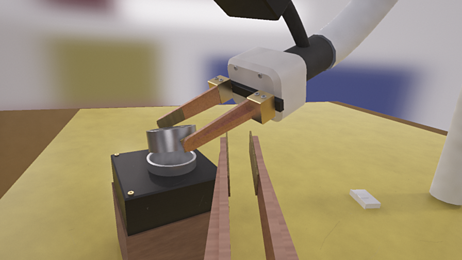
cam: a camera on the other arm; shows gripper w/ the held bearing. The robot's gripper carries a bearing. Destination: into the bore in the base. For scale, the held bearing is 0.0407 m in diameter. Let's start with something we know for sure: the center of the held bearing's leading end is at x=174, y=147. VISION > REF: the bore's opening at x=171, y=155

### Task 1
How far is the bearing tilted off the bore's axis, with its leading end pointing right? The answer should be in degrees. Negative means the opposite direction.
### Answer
+6
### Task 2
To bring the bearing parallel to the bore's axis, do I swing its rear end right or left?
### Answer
right
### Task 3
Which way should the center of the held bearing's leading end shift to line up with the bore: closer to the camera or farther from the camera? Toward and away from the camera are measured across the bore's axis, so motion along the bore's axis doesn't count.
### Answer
farther
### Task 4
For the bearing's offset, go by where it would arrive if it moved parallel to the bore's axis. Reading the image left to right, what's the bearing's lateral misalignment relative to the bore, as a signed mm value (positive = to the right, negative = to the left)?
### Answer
+2 mm
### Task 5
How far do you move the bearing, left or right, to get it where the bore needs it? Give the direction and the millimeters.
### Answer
2 mm left
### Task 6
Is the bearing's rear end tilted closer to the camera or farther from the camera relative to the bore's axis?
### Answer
farther
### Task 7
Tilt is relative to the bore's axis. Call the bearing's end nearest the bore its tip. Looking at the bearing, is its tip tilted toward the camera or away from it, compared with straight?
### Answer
toward
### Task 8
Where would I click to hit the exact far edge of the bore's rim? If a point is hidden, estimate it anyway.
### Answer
x=171, y=147
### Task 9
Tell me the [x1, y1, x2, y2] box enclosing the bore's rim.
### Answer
[149, 147, 193, 165]
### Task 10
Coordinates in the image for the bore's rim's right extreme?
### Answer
x=193, y=154
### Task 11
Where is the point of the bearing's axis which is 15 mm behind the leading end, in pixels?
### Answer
x=171, y=130
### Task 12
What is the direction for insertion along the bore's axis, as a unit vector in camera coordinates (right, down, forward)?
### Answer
[-0.05, 0.95, 0.31]
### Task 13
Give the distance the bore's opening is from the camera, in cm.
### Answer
24.5 cm
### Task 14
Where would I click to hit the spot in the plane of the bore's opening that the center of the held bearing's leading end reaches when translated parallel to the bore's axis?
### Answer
x=174, y=167
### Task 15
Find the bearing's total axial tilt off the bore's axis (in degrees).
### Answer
15 deg
